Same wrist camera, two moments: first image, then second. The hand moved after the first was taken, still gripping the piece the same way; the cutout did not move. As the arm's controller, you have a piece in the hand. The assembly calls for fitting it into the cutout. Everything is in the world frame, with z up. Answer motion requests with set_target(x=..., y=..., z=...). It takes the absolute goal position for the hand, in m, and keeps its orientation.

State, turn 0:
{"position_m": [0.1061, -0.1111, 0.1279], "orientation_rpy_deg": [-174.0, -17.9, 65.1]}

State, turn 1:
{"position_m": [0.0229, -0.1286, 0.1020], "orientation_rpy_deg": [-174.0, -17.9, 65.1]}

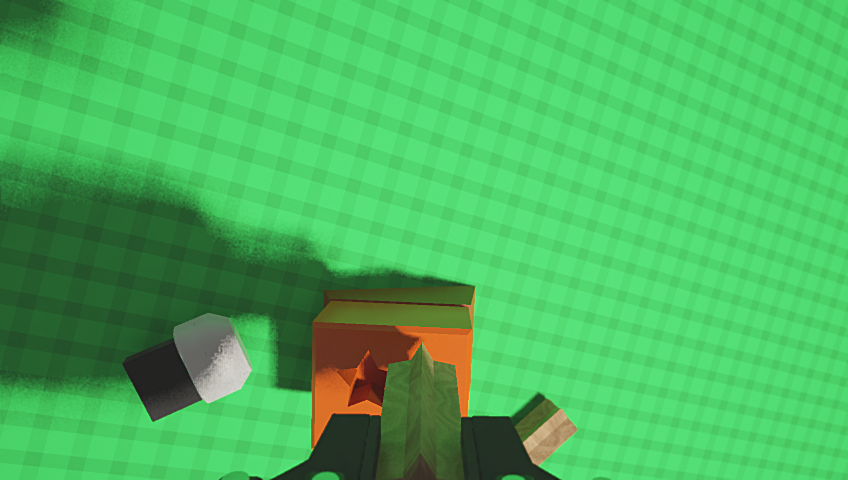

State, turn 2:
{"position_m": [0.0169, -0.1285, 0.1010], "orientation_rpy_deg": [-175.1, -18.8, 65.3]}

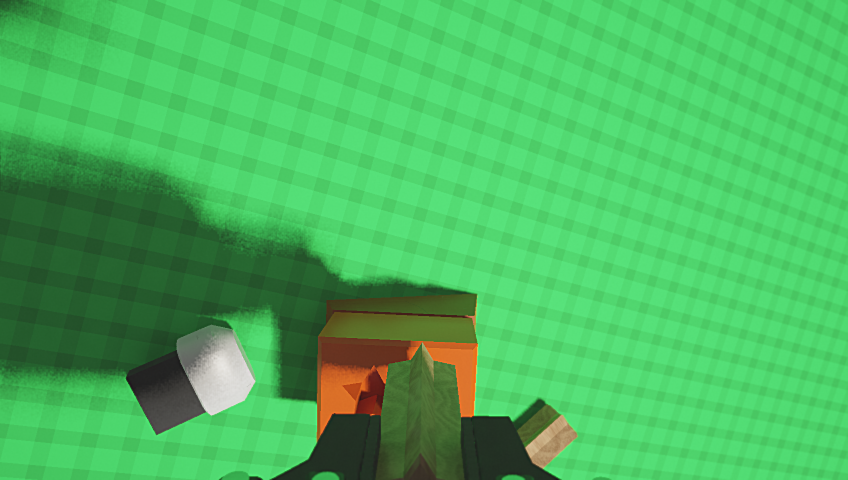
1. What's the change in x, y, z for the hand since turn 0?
[-0.0892, -0.0174, -0.0269]

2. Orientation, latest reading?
[-175.1, -18.8, 65.3]
